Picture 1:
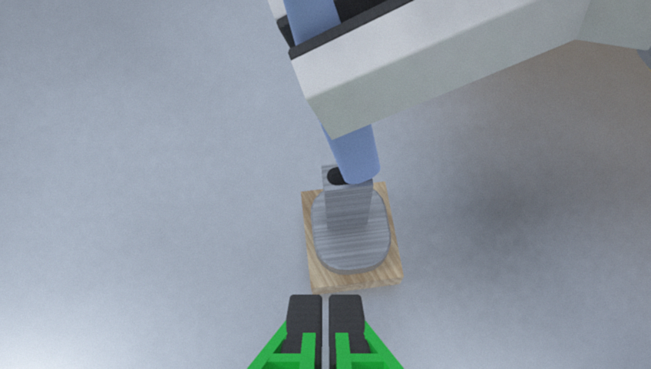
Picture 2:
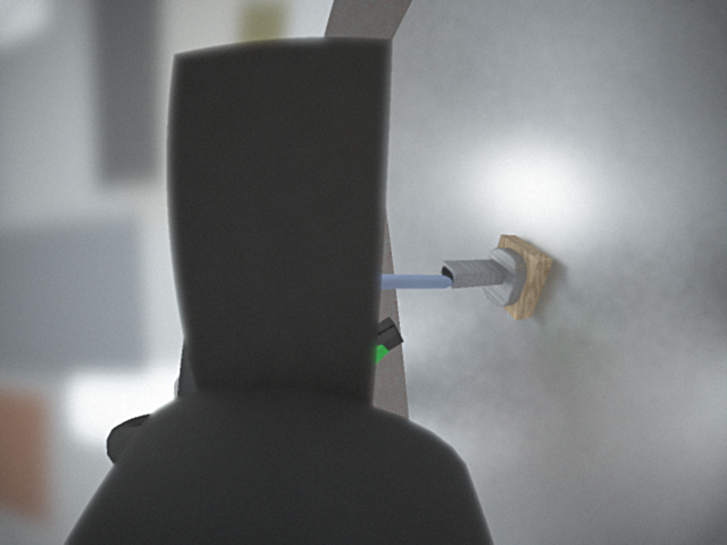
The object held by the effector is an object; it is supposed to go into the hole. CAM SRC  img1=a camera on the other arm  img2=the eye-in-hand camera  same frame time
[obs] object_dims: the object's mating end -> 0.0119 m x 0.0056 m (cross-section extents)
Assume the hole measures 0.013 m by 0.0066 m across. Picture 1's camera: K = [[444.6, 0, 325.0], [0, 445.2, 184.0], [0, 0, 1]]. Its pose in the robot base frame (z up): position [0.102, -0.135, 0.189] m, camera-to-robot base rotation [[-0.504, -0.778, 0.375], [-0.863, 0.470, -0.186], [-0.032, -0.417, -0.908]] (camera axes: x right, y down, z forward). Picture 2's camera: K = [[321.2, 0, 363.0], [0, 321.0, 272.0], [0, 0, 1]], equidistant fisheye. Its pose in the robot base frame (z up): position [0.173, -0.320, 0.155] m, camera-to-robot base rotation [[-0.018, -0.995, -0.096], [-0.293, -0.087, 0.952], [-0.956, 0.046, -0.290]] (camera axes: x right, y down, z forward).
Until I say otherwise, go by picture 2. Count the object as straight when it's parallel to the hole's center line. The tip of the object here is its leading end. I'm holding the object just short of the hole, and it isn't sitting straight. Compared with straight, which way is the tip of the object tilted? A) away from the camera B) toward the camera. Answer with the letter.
B
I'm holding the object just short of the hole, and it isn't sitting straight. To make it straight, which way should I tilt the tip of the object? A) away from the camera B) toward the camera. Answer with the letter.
A
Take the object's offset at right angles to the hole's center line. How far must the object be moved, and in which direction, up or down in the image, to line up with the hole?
3.9 mm up
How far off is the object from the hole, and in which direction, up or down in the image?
3.9 mm down
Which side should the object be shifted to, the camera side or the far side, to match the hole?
The far side, 3.4 mm.
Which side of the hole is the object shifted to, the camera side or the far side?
The camera side, 3.4 mm.
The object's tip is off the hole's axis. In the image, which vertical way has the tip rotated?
Down
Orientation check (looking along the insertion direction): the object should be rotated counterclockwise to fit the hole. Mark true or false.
False
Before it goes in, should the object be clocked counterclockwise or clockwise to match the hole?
clockwise
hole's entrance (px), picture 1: x=347, y=175
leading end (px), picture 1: x=363, y=176
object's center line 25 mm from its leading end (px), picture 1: x=351, y=141
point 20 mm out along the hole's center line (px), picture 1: x=347, y=143
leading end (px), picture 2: x=449, y=281
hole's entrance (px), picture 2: x=447, y=274
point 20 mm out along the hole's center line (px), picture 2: x=415, y=276
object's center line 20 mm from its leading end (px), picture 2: x=414, y=281
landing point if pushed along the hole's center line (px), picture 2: x=450, y=281
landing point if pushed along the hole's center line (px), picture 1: x=363, y=177
